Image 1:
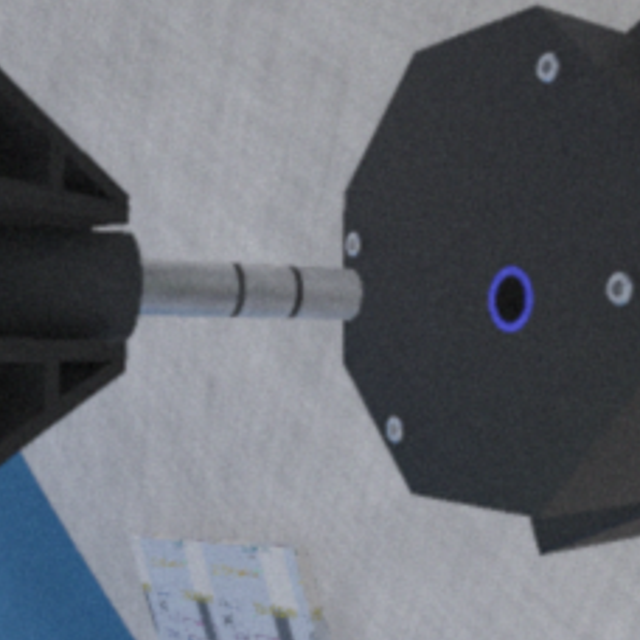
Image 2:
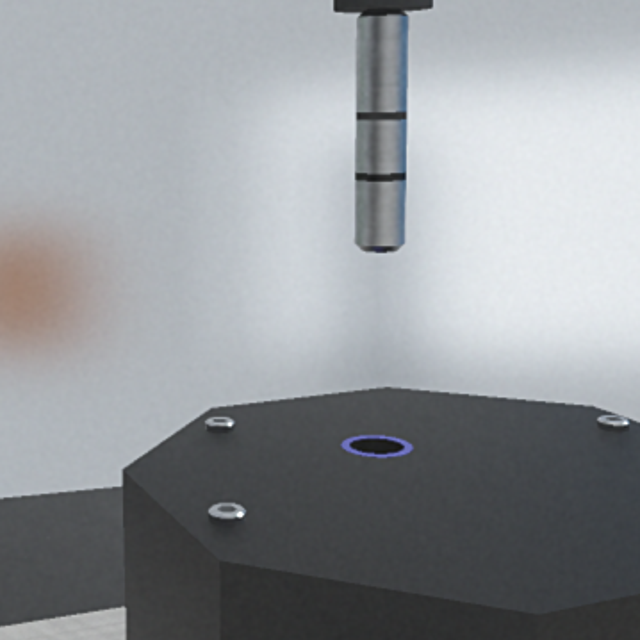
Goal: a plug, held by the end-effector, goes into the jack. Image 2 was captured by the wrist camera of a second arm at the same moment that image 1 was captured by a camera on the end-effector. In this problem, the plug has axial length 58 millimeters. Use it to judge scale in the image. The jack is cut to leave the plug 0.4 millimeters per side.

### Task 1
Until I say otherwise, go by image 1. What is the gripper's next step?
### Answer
It's lined up and straight, so slide it straight in.
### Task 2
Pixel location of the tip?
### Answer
x=354, y=294
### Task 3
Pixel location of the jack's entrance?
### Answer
x=510, y=299
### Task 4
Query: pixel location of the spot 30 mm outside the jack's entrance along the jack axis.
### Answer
x=324, y=290
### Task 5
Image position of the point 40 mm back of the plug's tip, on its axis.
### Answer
x=37, y=283
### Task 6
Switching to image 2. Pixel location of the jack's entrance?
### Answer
x=376, y=446
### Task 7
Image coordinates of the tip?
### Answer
x=379, y=250
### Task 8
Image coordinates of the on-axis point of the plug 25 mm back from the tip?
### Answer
x=382, y=50
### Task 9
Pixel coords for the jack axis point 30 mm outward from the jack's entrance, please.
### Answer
x=379, y=217
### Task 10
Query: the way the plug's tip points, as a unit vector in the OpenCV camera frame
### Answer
[0.02, 0.99, 0.15]
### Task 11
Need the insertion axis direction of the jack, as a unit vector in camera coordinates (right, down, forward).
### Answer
[0.02, 0.99, 0.15]
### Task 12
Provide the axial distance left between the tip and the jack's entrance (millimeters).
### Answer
25.7 mm
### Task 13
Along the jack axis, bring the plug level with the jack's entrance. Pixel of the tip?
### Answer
x=377, y=445
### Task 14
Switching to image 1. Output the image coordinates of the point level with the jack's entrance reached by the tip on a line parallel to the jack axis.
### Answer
x=510, y=301
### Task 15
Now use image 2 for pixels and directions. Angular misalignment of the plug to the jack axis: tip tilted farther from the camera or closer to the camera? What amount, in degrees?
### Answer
0°
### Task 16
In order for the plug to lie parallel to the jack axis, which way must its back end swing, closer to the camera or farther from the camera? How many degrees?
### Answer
0°
